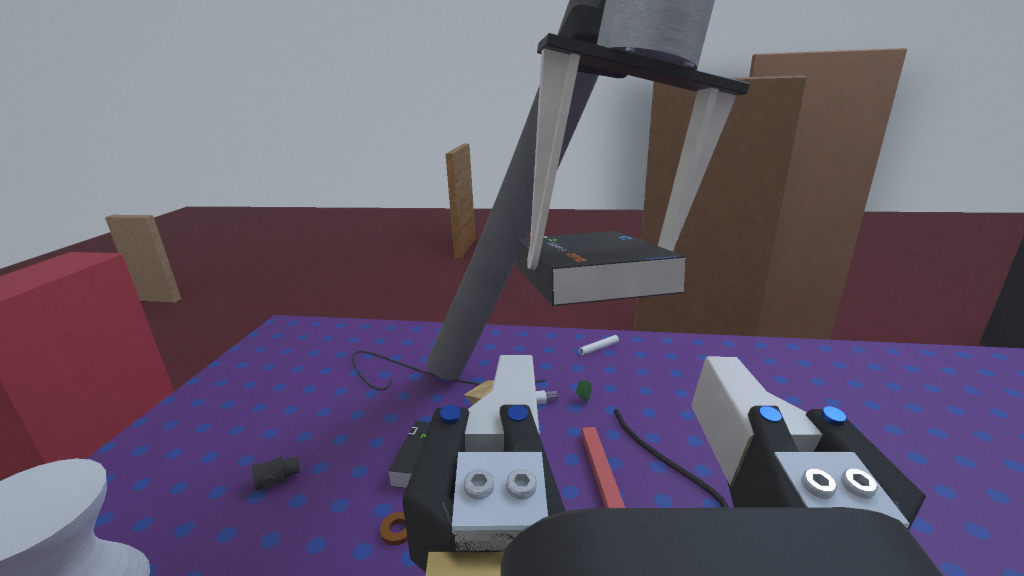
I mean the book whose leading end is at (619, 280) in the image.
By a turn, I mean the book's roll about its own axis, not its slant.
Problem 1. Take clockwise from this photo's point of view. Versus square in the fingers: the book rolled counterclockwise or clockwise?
counterclockwise
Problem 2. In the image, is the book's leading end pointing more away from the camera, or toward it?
toward
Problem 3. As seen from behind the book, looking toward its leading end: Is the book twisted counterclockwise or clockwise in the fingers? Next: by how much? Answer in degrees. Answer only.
clockwise, 13°
